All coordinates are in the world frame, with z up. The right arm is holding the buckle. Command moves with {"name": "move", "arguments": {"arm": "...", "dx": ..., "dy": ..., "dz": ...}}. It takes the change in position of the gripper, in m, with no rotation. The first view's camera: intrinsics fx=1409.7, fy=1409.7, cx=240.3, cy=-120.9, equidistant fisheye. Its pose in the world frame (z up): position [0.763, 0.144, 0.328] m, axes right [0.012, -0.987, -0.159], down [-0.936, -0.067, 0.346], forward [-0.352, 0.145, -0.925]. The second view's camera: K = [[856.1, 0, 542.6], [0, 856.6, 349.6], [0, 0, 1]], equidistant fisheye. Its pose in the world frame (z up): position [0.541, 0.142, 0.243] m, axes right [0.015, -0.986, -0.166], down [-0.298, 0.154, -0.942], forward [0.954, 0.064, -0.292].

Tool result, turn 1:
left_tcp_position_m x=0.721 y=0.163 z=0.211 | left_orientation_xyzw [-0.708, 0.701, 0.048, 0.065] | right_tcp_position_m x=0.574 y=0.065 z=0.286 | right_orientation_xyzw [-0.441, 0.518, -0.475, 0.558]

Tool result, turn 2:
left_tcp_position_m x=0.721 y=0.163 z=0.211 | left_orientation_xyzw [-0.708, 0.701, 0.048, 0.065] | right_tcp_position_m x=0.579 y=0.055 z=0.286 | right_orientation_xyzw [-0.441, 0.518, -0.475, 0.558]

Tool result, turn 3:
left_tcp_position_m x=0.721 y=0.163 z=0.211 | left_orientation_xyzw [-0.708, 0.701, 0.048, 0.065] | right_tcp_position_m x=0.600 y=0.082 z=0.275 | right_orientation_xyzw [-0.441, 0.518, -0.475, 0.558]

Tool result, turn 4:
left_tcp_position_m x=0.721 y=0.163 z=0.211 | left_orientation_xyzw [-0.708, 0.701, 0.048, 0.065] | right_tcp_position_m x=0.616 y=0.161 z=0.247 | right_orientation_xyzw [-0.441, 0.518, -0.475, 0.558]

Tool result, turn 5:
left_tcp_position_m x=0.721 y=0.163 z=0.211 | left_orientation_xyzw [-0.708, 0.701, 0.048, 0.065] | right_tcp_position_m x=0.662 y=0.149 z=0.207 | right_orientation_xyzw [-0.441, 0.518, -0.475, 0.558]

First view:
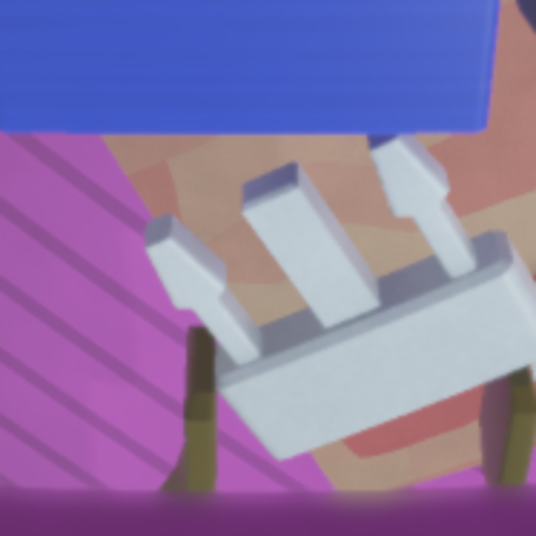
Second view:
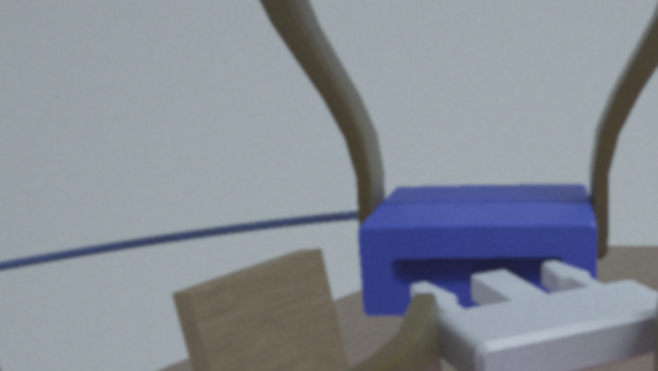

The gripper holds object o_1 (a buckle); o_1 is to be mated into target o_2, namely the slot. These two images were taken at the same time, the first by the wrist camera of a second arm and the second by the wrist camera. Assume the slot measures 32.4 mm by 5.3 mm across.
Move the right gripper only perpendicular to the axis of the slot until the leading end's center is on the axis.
{"name": "move", "arguments": {"arm": "right", "dx": 0.000, "dy": 0.003, "dz": 0.000}}
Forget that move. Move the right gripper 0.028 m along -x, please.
{"name": "move", "arguments": {"arm": "right", "dx": -0.028, "dy": 0.000, "dz": 0.000}}
